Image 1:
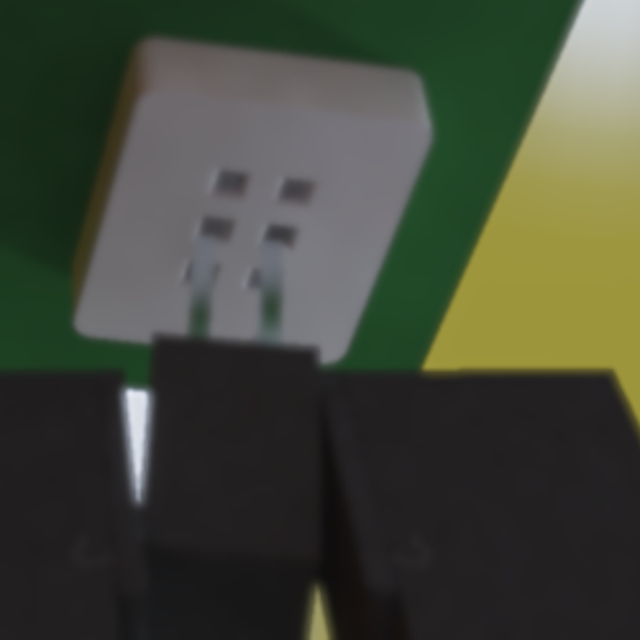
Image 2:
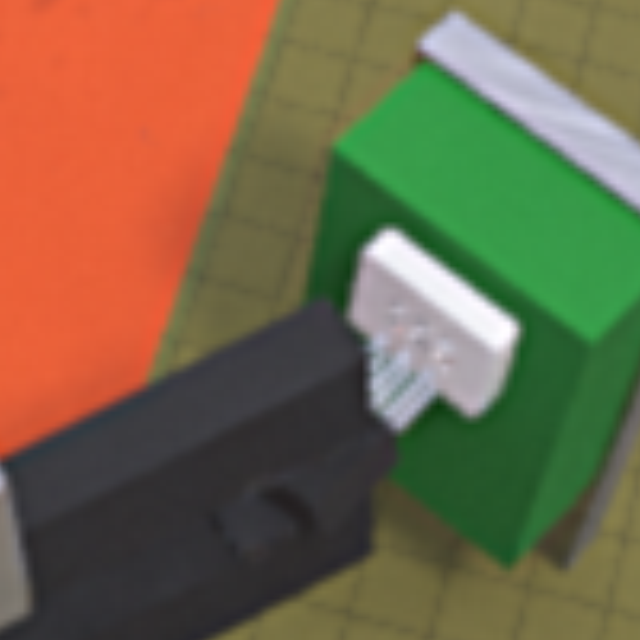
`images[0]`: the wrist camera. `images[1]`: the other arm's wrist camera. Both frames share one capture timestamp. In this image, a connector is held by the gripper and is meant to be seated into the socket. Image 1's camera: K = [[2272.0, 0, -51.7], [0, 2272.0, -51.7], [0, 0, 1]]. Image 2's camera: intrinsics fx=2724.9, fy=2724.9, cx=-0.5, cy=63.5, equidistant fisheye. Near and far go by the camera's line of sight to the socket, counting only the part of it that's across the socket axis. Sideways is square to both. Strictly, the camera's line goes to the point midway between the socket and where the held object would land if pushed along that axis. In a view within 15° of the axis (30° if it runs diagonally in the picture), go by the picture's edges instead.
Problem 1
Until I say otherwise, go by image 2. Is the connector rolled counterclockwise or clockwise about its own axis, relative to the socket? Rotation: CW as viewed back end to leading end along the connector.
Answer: counterclockwise
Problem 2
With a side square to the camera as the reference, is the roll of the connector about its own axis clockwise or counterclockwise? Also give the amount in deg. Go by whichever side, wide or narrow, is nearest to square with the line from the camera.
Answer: Hard to tell from this view: somewhere between 3° counterclockwise and 44° counterclockwise. A closer look or another angle would help.
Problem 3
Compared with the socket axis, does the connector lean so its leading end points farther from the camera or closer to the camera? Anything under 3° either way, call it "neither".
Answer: closer
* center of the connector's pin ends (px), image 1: (234, 294)
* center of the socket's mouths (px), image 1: (246, 234)
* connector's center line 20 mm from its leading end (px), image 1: (221, 609)
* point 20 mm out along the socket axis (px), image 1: (283, 547)
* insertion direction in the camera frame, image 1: [0.01, -0.63, 0.77]
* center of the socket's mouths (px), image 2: (420, 334)
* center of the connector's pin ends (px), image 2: (409, 362)
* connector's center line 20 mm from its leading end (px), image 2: (288, 486)
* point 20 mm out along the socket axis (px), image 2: (304, 449)
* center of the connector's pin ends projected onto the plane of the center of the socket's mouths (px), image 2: (428, 344)
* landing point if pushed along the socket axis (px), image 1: (229, 248)
